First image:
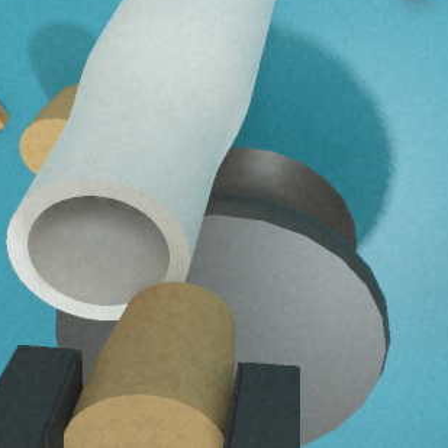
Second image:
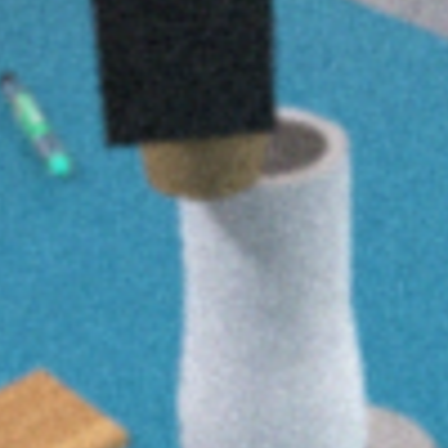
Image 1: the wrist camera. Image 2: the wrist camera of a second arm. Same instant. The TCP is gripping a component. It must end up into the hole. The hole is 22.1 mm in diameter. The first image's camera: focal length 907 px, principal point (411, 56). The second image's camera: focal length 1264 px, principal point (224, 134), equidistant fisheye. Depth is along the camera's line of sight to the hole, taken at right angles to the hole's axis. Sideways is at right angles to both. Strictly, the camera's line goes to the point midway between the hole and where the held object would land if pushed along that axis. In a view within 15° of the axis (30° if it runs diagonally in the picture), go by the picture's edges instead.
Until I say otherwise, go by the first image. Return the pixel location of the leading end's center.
(179, 324)

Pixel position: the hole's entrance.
(99, 252)

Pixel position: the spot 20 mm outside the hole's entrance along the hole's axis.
(60, 346)

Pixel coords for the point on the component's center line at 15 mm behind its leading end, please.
(160, 397)

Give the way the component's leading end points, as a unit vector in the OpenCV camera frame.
[-0.04, -0.46, 0.89]

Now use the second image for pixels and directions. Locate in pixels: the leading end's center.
(204, 172)

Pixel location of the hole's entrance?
(262, 145)

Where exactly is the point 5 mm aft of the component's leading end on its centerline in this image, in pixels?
(202, 143)

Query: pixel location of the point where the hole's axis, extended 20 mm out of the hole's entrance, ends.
(257, 32)

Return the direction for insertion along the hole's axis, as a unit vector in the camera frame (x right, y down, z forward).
[0.05, 0.90, 0.44]

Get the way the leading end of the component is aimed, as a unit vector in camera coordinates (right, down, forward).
[0.05, 0.89, 0.44]

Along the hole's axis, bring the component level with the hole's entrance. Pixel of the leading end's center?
(205, 189)

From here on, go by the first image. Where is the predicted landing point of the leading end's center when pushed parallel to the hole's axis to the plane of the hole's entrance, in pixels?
(182, 310)

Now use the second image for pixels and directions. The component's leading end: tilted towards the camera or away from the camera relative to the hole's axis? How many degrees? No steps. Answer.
0 degrees

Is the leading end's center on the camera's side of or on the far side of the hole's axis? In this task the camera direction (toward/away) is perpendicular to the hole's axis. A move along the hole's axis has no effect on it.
Camera's side

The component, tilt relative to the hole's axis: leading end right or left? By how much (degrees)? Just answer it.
0 degrees

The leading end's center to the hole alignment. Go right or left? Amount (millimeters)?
9 mm right

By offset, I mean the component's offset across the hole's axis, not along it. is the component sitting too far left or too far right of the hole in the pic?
too far left

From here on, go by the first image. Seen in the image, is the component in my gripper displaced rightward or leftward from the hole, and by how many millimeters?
Rightward, 16 mm

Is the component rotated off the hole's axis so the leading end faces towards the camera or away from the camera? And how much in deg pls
0 degrees
